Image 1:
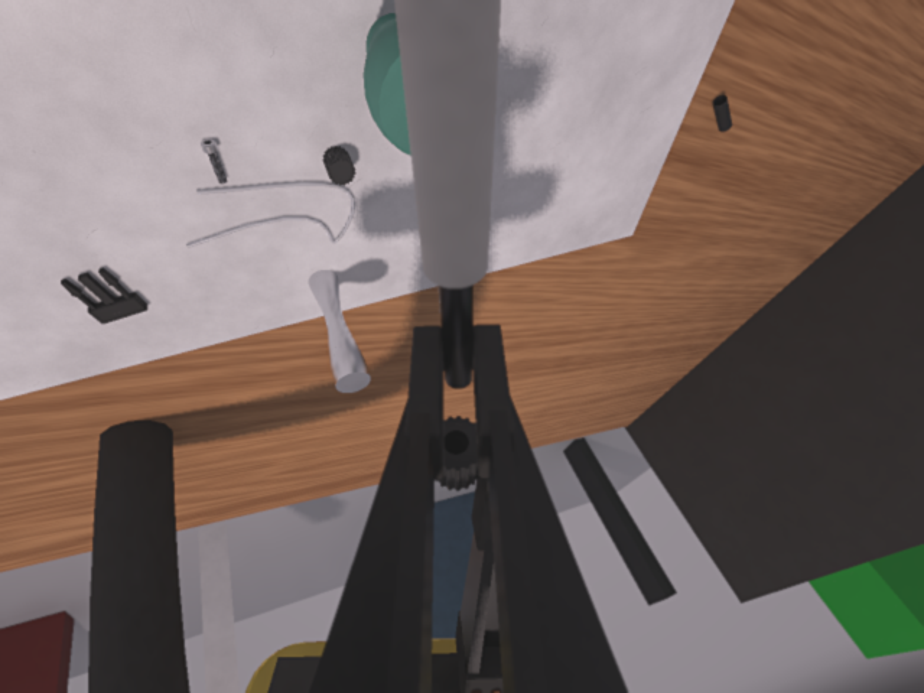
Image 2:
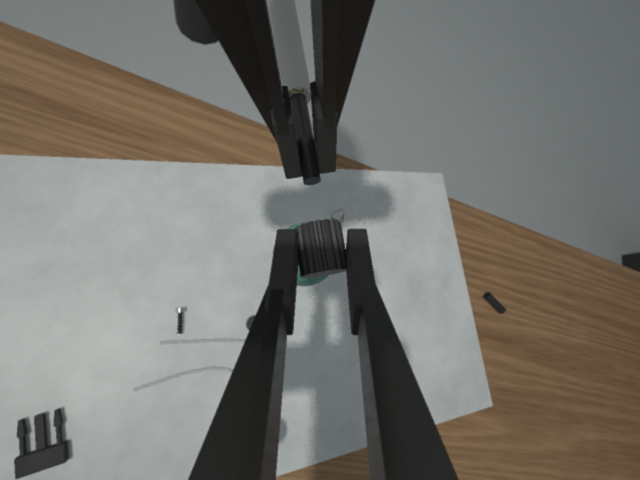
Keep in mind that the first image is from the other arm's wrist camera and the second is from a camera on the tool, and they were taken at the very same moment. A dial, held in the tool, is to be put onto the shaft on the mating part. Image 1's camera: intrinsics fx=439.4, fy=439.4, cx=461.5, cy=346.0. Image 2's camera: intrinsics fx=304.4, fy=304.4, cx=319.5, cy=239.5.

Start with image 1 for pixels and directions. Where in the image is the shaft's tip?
(458, 377)

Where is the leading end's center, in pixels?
(456, 442)

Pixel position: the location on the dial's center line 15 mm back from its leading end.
(456, 459)

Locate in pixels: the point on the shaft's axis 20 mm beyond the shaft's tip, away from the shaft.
(459, 410)

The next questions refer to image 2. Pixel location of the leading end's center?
(317, 226)

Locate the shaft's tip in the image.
(312, 181)

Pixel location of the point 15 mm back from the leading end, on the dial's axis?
(323, 261)

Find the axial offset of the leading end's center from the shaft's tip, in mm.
24 mm

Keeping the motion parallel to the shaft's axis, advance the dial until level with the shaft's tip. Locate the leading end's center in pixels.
(308, 172)

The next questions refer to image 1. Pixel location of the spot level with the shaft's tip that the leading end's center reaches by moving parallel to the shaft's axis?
(454, 405)

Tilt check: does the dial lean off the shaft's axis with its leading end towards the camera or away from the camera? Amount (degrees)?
towards, 1.2°

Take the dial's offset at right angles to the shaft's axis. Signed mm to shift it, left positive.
-2 mm

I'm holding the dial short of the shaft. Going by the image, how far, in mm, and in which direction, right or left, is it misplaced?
2 mm, left

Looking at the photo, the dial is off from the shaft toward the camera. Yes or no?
Yes

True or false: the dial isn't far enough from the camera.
True

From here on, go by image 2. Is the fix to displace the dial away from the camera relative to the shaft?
Yes
